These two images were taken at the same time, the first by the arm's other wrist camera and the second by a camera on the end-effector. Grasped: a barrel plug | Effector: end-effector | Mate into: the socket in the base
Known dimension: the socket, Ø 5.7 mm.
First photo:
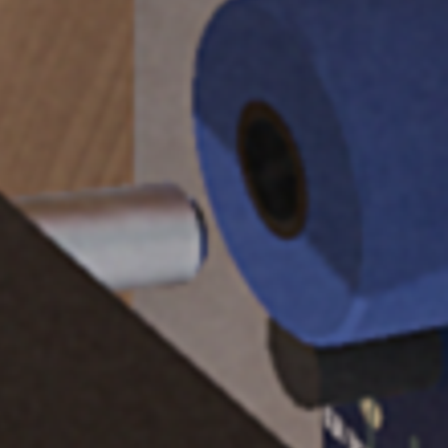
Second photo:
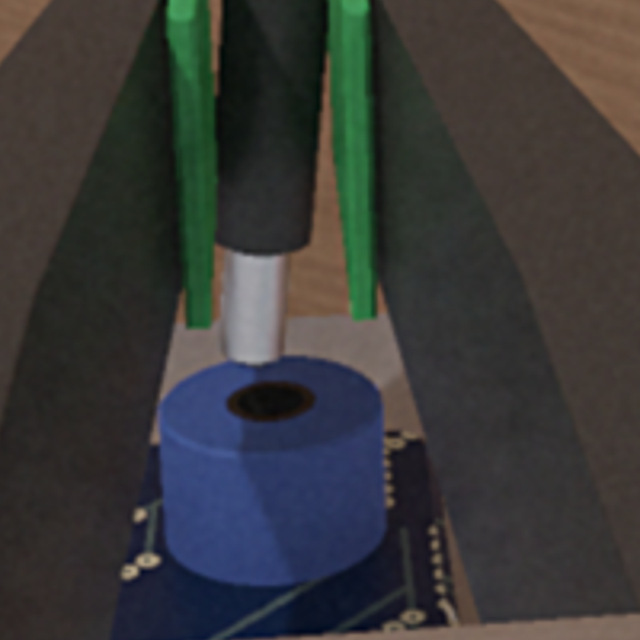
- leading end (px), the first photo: (190, 231)
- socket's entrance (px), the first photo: (272, 169)
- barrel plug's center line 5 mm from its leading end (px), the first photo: (95, 241)
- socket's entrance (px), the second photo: (270, 401)
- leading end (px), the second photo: (250, 357)
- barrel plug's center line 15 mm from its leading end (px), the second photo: (262, 189)
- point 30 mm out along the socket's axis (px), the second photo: (255, 65)
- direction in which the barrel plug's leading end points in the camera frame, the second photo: [-0.10, 0.95, 0.29]
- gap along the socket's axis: 5.2 mm
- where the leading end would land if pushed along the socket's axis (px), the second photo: (253, 413)
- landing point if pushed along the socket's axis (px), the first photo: (291, 213)

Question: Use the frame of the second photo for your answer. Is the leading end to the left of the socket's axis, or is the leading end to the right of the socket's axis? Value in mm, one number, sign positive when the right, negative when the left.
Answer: -1.5

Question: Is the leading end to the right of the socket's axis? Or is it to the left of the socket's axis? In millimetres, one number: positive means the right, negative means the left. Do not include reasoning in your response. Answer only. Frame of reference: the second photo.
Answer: -1.5

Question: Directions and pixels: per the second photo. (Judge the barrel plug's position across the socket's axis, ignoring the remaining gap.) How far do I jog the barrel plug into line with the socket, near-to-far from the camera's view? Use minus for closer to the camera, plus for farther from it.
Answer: +2.1 mm

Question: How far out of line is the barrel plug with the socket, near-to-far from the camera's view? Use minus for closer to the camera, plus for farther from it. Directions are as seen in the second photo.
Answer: -2.1 mm

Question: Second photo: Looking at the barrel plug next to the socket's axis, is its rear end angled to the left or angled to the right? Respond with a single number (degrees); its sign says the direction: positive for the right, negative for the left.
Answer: +6

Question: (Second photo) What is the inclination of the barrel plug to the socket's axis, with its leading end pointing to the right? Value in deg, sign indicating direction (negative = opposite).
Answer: -6
